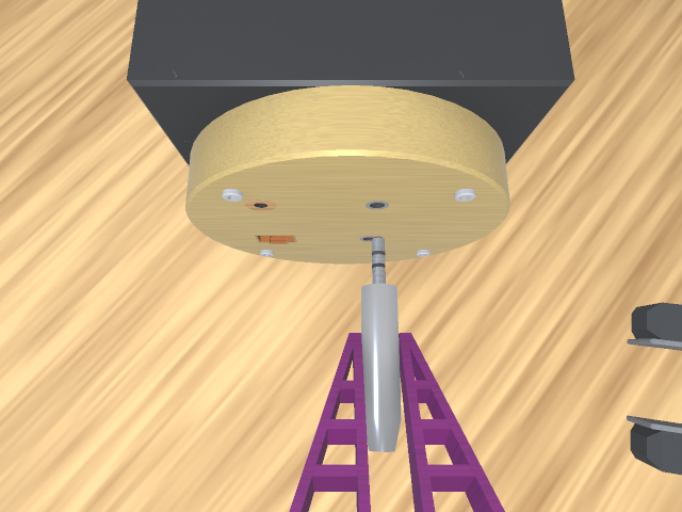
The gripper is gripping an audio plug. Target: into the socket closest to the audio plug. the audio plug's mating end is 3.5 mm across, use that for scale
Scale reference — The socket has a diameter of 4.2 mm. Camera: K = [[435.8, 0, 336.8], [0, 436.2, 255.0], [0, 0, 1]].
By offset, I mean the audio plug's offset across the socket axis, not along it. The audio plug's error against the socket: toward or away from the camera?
Away
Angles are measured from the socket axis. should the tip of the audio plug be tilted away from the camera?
no
